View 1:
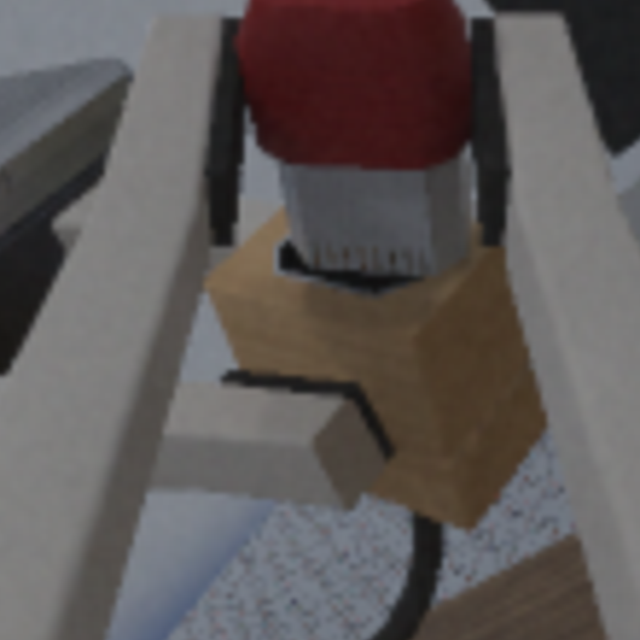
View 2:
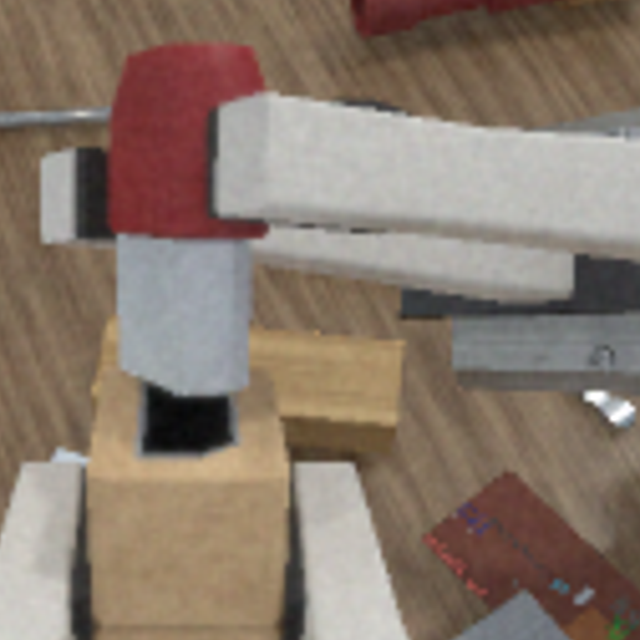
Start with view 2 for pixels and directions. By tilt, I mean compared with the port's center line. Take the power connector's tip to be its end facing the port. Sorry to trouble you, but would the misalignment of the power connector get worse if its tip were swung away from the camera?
No
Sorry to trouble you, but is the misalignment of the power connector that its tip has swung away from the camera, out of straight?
No
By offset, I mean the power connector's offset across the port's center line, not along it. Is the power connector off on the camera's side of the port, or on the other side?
the other side
